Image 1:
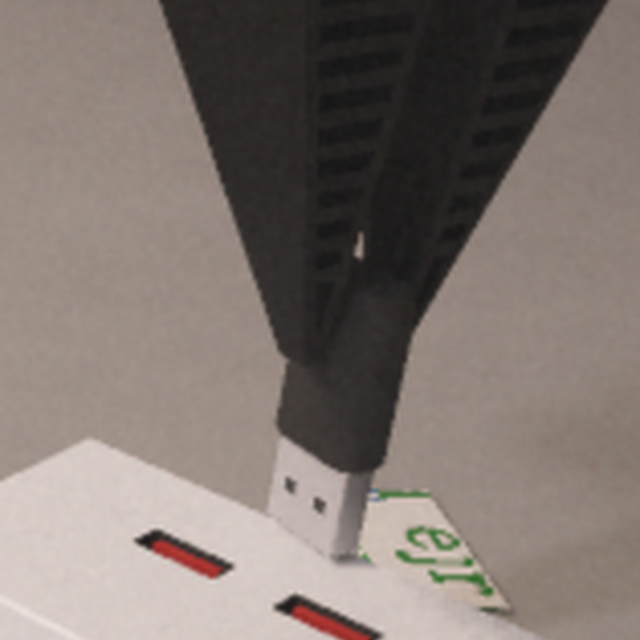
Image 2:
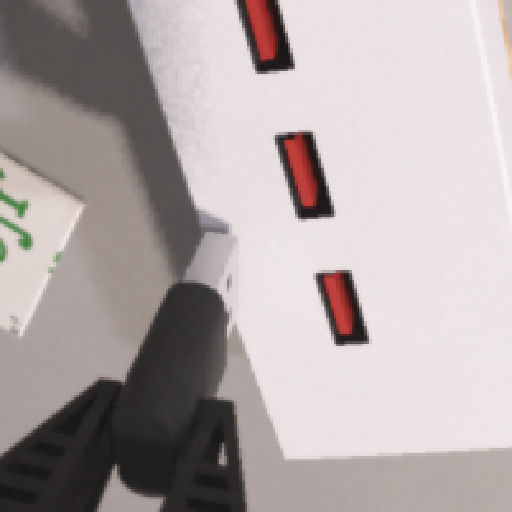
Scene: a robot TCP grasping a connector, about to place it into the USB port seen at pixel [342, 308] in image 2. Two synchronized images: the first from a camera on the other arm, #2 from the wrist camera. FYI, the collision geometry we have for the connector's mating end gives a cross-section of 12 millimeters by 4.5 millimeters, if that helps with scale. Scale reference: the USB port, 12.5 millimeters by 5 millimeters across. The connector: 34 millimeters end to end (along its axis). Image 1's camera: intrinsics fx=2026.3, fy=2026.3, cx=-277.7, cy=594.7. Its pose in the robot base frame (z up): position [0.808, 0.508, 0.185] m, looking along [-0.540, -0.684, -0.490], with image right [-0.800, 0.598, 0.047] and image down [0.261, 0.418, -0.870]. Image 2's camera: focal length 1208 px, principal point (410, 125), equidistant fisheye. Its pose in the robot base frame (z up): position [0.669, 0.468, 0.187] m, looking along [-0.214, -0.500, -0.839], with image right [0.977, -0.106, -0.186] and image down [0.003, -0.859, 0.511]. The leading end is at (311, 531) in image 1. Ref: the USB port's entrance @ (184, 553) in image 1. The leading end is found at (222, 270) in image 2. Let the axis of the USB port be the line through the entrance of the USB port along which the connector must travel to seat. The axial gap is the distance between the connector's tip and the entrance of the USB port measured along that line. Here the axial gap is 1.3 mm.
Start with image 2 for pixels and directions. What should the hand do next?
Turn the connector 16° counterclockwise, as seen from its back end. Move the connector 16 mm right and 1 mm farther from the camera. Then push it straight in.

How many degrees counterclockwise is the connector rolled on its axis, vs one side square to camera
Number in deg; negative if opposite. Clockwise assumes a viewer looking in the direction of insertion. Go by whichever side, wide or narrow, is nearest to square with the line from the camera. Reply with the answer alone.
19

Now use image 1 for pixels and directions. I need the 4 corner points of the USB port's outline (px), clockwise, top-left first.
(130, 541), (155, 527), (238, 566), (213, 580)

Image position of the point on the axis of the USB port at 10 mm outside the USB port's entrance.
(193, 482)

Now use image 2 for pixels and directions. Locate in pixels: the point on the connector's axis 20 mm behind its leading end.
(179, 371)

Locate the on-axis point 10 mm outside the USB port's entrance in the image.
(329, 359)

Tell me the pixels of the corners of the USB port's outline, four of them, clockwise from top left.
(312, 272), (350, 269), (371, 343), (335, 346)

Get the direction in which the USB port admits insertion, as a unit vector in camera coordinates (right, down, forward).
[0.11, -0.50, 0.86]

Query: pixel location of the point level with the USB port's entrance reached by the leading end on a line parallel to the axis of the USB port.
(224, 264)

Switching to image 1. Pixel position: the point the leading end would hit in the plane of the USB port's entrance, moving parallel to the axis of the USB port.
(309, 541)
